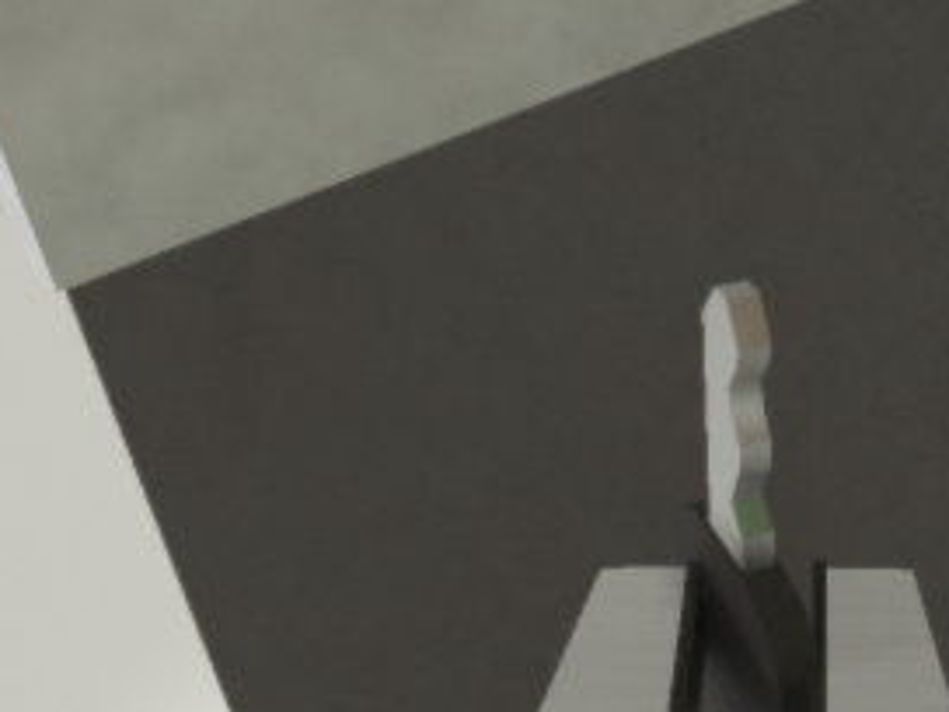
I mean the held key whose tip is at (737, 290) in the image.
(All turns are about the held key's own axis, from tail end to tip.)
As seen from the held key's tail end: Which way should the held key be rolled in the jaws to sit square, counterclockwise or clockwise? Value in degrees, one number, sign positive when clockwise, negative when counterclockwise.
-24.3
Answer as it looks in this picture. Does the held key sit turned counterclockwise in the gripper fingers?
Yes
